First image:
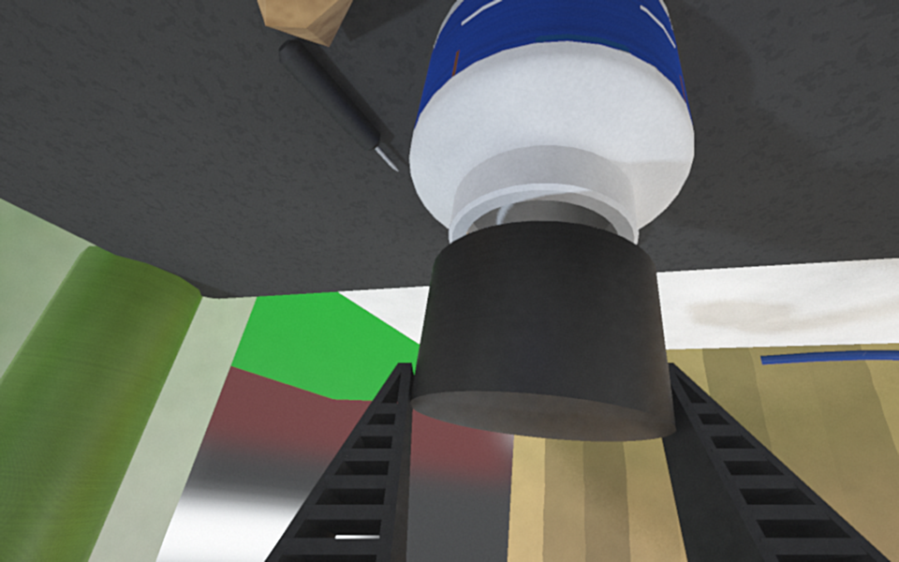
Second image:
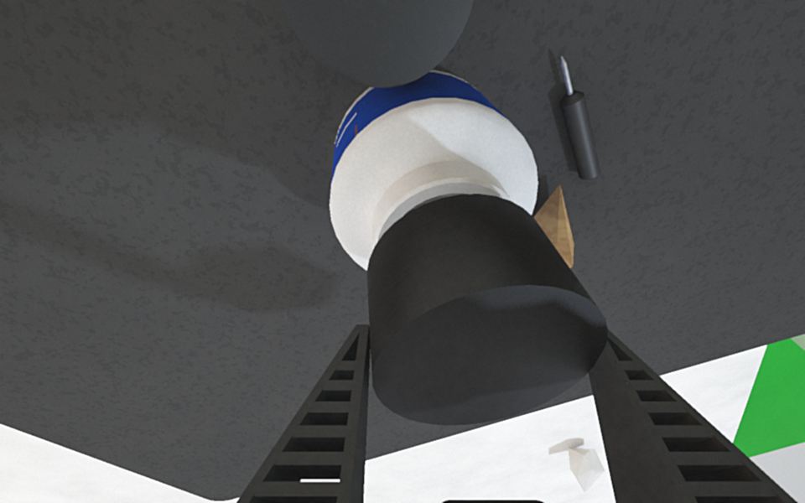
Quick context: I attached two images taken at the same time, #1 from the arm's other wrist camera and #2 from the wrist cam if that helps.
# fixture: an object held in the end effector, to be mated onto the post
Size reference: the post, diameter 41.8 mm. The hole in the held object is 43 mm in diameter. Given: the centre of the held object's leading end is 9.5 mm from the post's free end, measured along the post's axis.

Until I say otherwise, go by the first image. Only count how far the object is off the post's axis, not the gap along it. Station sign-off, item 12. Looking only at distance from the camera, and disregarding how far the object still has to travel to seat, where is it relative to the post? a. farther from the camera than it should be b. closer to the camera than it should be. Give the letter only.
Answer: b
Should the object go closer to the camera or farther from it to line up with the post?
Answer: Farther
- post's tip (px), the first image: (538, 248)
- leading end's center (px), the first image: (537, 283)
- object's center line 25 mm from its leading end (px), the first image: (534, 401)
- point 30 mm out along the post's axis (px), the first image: (534, 378)
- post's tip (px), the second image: (448, 247)
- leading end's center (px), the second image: (456, 271)
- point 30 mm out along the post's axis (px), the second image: (478, 333)
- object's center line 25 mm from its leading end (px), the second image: (484, 353)
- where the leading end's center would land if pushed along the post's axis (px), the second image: (448, 249)
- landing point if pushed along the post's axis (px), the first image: (539, 247)
